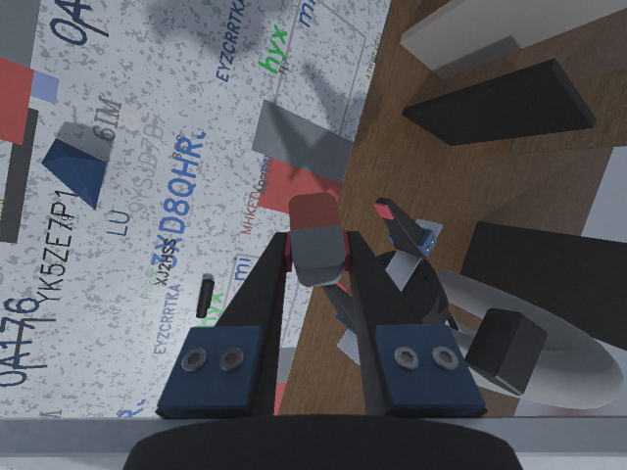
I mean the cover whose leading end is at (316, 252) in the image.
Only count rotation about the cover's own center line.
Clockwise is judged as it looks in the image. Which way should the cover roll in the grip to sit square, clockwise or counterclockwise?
Clockwise
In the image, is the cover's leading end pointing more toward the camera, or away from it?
Away
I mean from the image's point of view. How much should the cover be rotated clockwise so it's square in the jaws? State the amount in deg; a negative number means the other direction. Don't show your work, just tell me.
6
